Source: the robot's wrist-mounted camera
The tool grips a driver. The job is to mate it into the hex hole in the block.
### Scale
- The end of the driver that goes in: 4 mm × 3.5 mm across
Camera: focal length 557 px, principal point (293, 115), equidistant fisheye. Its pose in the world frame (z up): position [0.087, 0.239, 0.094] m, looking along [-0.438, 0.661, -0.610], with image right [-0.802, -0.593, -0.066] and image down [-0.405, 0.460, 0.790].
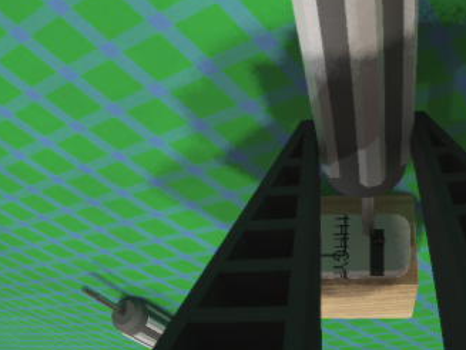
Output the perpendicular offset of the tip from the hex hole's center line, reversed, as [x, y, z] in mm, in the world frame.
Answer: [-2.3, -2.3, 2.6]
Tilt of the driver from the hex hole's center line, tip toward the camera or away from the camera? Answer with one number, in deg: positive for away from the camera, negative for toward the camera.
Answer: 0
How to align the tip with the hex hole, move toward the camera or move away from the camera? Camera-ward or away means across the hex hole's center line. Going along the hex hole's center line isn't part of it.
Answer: Toward
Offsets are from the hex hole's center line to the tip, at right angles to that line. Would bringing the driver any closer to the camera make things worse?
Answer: No
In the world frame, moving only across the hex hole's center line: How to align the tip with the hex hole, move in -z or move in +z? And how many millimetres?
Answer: +z, 3 mm
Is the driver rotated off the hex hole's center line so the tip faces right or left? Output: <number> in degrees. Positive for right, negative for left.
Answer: 0
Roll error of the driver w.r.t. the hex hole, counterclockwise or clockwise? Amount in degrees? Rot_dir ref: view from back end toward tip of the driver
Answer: Hard to tell from this view: somewhere between 19° clockwise and 10° counterclockwise. I'd look again from closer, or from another side.
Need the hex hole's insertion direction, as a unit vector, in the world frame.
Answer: [-0.70, 0.72, 0.00]
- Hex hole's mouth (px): (379, 240)
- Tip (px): (368, 231)
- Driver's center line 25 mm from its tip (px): (366, 191)
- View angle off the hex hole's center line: 25°
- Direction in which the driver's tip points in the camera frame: [0.14, 0.62, 0.78]
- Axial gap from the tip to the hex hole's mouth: 1 mm
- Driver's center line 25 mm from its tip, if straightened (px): (366, 191)
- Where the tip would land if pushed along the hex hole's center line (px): (368, 233)
